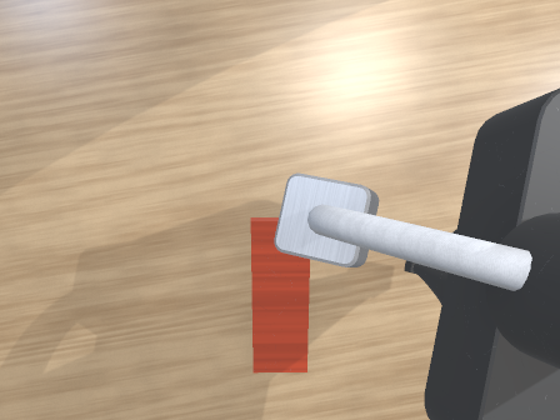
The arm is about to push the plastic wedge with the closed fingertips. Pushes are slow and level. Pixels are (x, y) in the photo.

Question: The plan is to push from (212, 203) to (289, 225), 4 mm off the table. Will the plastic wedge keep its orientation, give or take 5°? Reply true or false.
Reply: false
